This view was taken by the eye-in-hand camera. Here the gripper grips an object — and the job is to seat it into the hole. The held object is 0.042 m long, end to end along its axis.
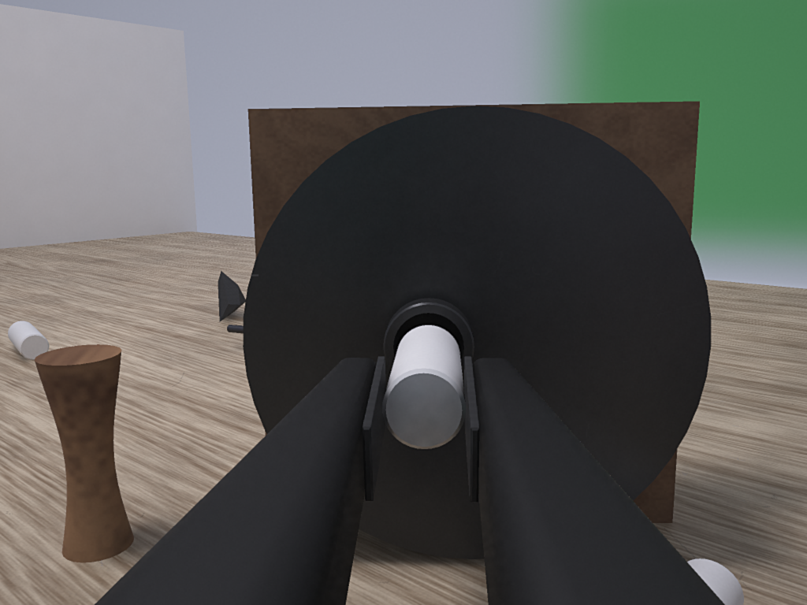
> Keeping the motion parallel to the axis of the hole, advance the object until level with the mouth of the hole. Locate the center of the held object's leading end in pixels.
[428, 352]
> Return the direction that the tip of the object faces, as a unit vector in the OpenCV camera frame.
[0.05, -0.15, 0.99]
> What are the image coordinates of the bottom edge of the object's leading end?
[428, 383]
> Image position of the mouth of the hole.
[428, 347]
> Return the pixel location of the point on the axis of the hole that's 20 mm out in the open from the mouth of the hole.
[427, 372]
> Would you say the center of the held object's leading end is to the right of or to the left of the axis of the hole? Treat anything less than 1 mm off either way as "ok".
ok
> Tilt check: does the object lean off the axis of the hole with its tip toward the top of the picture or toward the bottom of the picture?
Down
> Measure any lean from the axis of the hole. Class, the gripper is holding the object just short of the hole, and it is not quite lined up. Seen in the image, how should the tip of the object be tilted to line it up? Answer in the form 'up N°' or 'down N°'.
up 3°
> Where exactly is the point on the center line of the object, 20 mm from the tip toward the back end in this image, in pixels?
[426, 377]
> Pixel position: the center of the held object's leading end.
[428, 355]
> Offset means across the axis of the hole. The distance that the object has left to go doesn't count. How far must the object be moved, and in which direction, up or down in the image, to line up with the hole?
1.1 mm up
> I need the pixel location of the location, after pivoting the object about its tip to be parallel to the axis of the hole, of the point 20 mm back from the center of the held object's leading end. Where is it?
[426, 382]
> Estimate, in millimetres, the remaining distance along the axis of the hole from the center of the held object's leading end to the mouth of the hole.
Hard to tell when looking along the axis: about 0 to 15 mm. A look from the side would help.
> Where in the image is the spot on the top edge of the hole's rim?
[428, 312]
